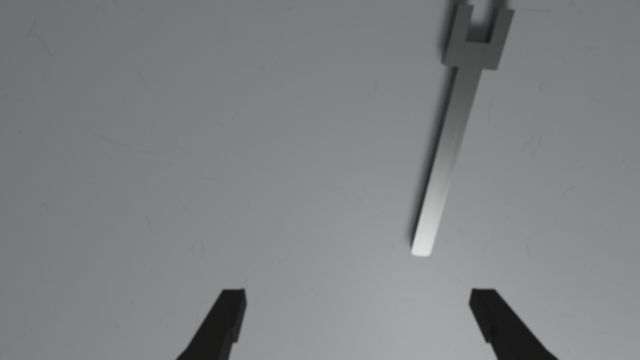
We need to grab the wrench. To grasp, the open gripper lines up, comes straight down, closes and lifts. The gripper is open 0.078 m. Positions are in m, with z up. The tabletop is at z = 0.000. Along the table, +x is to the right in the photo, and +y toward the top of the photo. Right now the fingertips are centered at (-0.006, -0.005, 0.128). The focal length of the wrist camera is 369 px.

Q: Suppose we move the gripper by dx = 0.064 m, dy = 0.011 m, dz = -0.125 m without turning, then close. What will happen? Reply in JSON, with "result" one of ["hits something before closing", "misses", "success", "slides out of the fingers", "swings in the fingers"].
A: {"result": "success"}
